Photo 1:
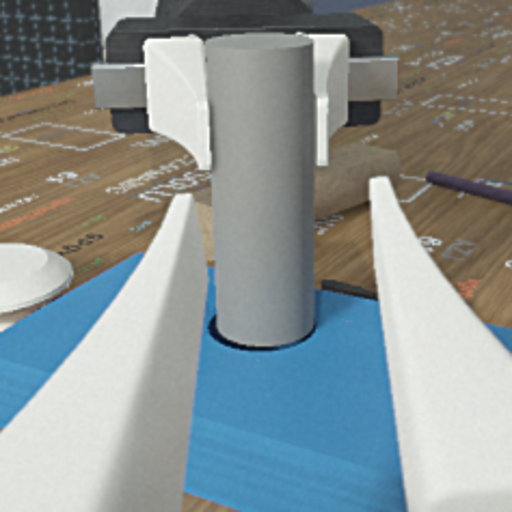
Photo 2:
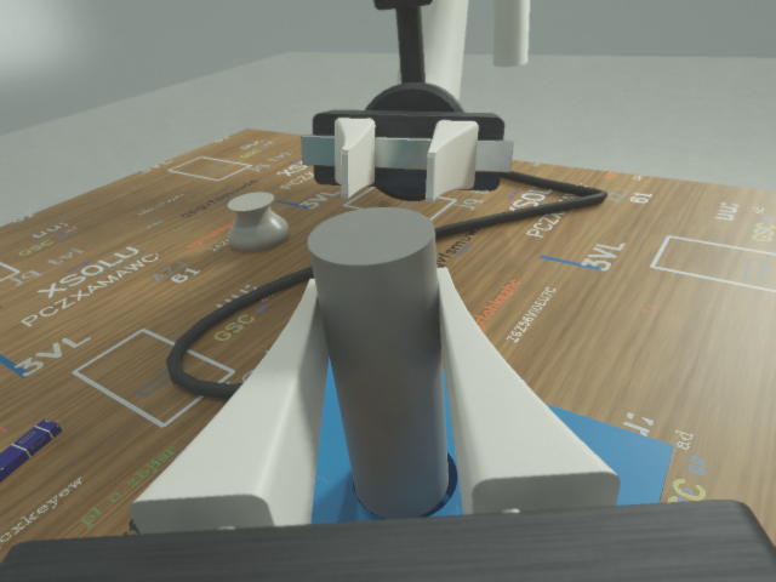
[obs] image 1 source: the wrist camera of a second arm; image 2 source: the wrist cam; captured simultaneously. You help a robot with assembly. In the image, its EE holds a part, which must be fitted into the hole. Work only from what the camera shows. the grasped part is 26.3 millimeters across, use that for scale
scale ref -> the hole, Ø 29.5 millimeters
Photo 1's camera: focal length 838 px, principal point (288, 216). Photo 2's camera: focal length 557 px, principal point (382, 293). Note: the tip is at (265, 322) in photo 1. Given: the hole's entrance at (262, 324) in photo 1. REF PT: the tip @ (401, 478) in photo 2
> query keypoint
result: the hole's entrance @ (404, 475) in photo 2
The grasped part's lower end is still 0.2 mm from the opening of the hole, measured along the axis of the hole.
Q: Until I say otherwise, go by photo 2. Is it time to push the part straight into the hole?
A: Yes. It's lined up and straight, so push it straight in.
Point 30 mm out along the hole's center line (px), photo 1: (260, 221)
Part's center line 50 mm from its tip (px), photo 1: (262, 145)
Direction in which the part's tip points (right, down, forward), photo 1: [0.01, 0.94, 0.35]
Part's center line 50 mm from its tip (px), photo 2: (383, 334)
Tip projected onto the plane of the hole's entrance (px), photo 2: (401, 478)
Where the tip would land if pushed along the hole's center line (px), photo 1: (265, 323)
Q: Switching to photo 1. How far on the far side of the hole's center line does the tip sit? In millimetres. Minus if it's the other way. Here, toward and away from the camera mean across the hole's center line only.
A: 1.0
